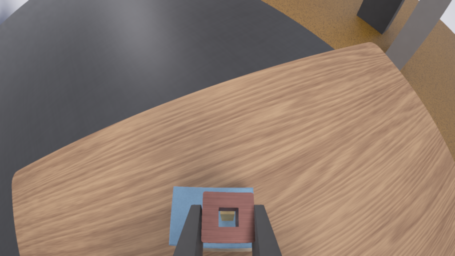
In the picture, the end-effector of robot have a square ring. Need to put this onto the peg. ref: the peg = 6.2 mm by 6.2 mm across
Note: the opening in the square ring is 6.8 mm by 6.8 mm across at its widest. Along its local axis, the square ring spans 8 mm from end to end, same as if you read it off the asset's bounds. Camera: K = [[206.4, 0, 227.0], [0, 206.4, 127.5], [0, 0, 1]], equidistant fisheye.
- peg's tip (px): (227, 207)
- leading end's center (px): (226, 220)
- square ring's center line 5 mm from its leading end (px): (227, 218)
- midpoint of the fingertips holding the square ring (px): (227, 212)
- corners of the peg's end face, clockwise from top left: (220, 200), (234, 200), (234, 214), (220, 214)
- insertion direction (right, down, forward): [0.00, 0.54, 0.84]
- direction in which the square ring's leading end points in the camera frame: [-0.11, 0.54, 0.84]

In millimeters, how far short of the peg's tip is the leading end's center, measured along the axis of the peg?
Can't tell exactly from nearly end-on: about 9 to 20 mm. A side view would settle it.
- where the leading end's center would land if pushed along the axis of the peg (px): (226, 223)

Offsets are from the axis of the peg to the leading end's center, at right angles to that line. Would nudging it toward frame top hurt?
No

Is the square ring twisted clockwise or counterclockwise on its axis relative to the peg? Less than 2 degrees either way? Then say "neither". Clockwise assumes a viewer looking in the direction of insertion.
neither
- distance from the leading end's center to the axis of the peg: 7 mm
